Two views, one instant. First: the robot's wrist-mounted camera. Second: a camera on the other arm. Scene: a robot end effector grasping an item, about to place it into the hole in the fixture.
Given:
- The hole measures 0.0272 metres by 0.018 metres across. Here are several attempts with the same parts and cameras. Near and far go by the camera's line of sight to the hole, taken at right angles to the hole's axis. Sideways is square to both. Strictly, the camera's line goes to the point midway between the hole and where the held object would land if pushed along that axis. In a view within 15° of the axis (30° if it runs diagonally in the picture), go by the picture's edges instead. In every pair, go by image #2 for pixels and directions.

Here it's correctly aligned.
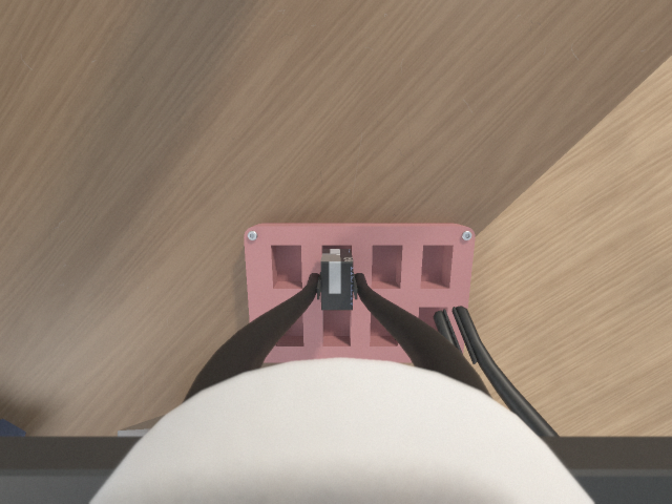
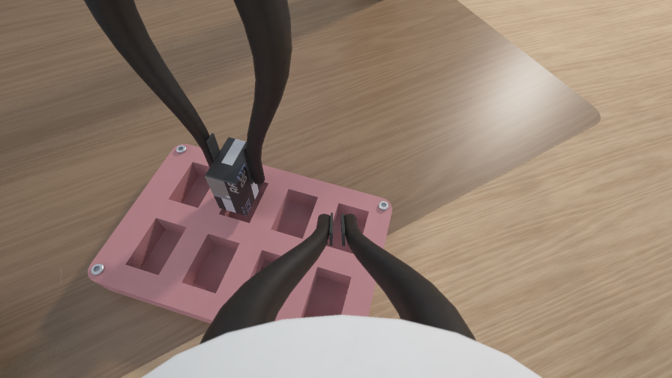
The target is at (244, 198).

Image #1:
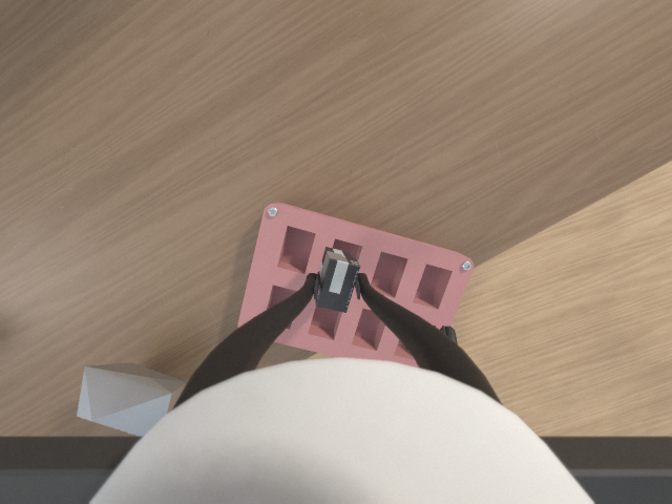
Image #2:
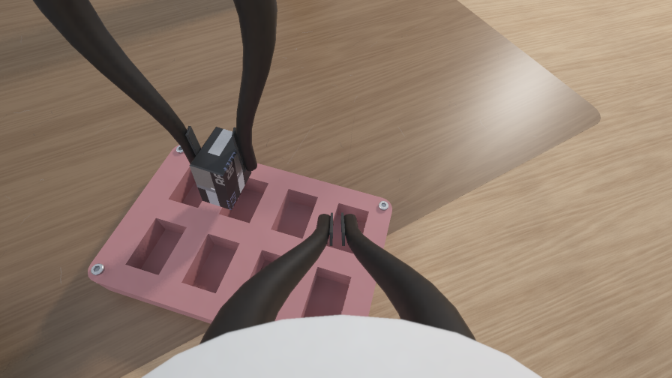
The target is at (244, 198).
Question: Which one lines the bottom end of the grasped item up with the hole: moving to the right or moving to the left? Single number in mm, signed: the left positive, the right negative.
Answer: -6.2
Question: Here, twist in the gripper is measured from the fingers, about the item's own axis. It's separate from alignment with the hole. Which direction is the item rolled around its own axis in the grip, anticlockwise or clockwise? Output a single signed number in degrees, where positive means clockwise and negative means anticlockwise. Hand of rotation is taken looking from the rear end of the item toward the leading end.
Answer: 15.9

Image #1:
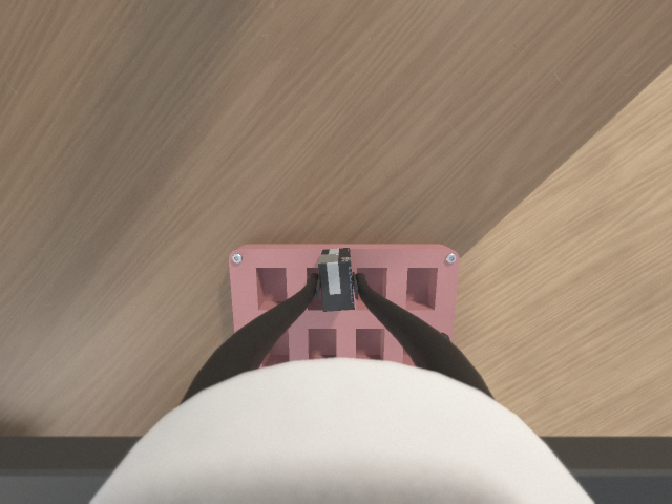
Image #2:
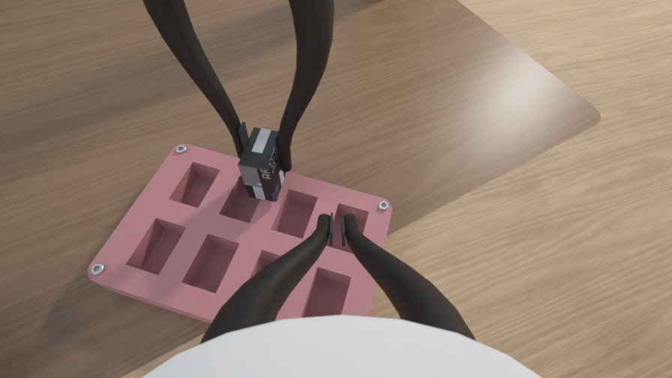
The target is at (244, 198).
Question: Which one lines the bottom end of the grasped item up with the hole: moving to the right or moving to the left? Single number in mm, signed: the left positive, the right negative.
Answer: 15.7
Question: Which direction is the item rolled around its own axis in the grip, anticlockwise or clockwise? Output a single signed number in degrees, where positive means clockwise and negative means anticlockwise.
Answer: -5.1

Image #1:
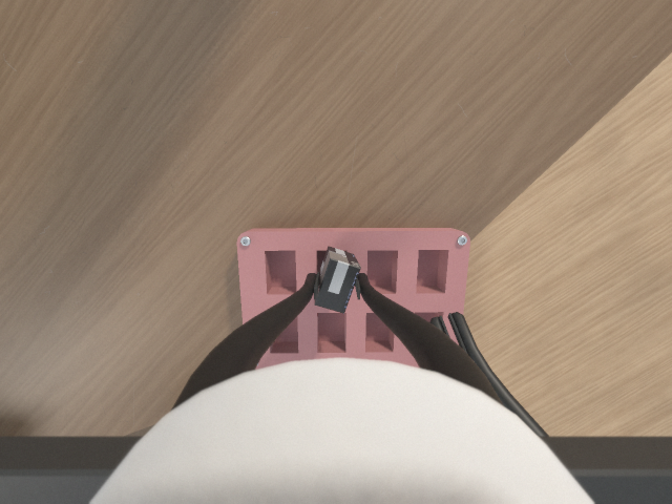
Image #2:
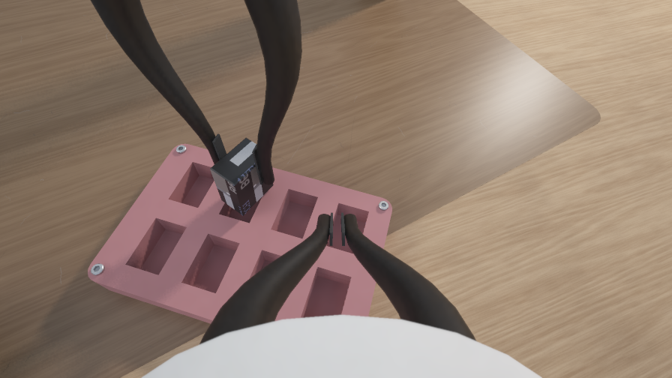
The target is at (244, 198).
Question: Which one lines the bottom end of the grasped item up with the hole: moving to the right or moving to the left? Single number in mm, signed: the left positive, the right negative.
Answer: 2.7
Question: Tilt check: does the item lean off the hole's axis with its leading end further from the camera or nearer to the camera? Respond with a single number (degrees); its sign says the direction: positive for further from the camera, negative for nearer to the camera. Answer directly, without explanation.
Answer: 1.3
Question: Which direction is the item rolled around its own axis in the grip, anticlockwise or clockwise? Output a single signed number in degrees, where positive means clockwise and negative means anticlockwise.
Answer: 18.6

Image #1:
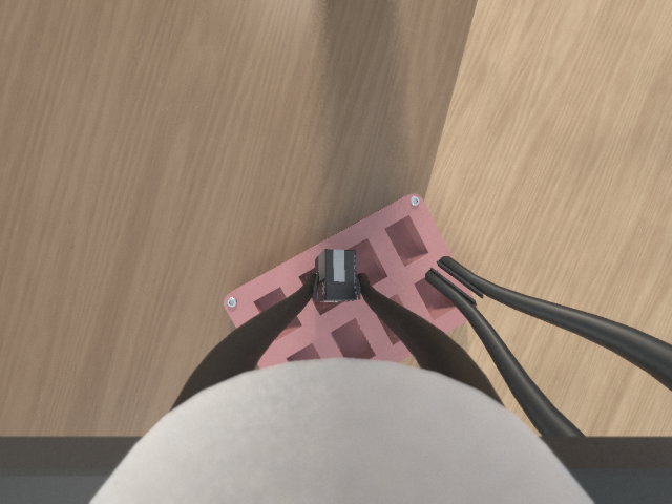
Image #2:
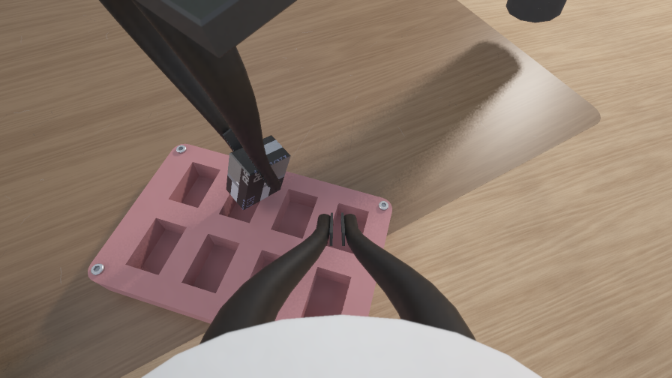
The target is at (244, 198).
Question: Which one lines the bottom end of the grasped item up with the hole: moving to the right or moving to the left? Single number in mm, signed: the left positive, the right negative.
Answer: 6.1
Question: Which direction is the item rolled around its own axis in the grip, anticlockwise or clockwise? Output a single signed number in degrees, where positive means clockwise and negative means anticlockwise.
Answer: -0.6
